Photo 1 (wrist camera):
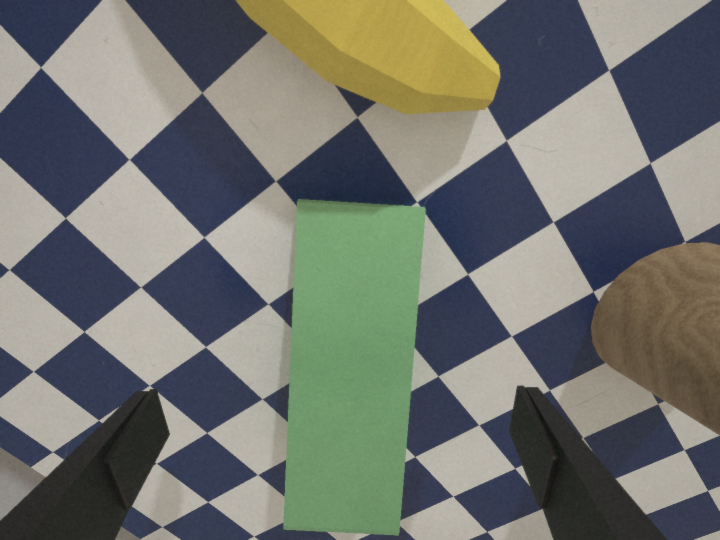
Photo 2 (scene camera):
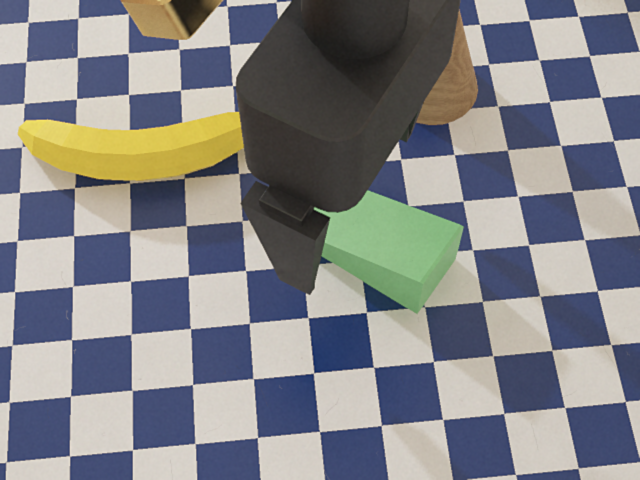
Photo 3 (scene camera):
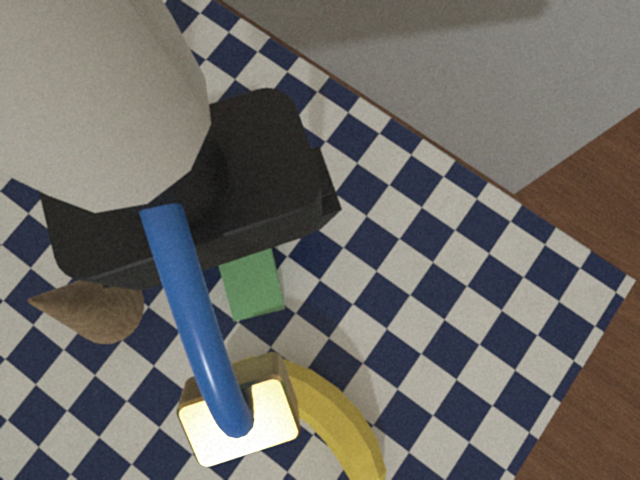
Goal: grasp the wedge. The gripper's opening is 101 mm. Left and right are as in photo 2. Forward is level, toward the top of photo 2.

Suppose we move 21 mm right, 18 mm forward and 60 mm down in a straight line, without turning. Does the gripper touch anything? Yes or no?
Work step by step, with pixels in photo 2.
Path of the gripper's tip: (347, 205) to (380, 229)
Height above the table: 38 mm to -21 mm
After 43 mm, a finger hits the table at (398, 149).
Answer: Yes
